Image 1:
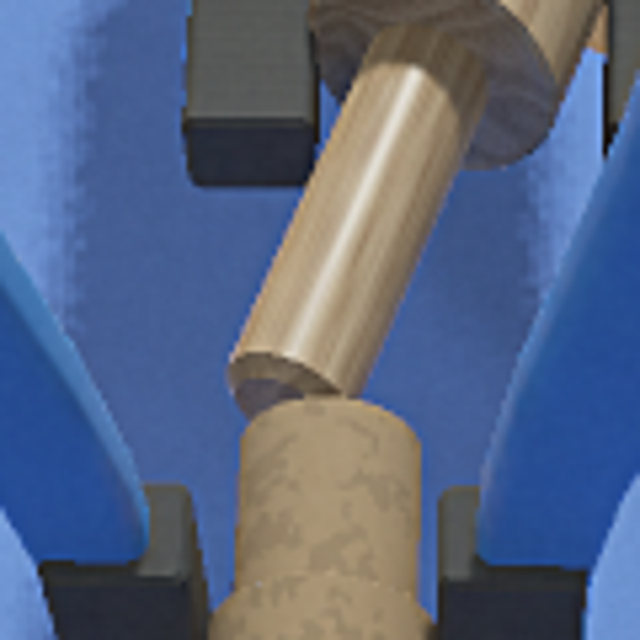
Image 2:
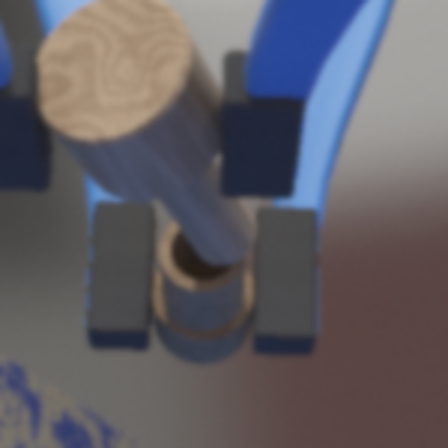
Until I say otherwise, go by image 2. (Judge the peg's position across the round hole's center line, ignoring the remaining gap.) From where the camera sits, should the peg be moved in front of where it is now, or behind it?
in front

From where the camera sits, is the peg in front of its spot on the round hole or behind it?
behind

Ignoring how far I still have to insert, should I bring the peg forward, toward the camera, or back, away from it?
I should bring it forward.

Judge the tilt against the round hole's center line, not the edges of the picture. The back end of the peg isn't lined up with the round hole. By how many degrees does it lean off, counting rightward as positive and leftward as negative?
-19°

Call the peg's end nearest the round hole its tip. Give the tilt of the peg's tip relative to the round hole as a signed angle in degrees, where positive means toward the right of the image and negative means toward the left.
+19°

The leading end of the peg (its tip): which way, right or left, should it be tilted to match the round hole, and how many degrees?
Left, 19°

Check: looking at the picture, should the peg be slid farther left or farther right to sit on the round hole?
Farther left
